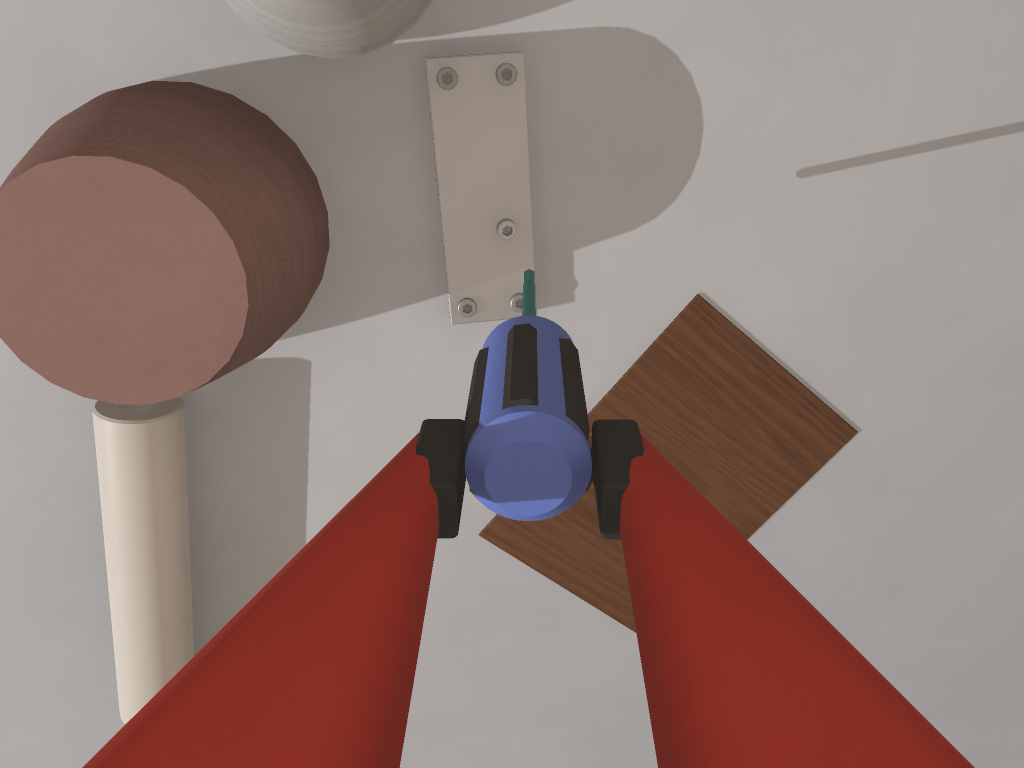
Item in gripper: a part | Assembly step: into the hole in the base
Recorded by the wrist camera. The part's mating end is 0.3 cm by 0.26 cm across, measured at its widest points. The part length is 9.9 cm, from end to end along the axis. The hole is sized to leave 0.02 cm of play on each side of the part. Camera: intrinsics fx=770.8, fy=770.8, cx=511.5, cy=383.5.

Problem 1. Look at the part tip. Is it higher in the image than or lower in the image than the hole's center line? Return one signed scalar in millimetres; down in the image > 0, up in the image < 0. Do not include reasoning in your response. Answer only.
3.5
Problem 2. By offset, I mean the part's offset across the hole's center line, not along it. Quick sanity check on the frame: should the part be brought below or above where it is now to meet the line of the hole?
Above
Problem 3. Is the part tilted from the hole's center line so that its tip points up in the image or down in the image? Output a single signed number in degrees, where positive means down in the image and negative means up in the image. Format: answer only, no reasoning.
-1
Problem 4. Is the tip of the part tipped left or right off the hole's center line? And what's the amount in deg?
right, 8 deg
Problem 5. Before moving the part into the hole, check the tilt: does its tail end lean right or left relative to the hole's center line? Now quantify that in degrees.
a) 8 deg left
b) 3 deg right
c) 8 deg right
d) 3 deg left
a
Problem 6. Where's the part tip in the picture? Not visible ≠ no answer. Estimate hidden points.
(529, 274)
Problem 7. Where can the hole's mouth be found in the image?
(507, 230)
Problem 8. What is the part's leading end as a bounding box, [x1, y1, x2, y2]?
[524, 268, 534, 279]
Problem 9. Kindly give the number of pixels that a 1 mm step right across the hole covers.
3.4
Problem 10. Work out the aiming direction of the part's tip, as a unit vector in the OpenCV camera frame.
[0.02, -0.42, 0.91]
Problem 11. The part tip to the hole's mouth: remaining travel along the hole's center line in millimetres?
Hard to tell from nearly end-on: probably 30 to 54 mm. A side view would settle it.
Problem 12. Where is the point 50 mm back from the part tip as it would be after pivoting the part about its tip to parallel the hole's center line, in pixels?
(563, 342)
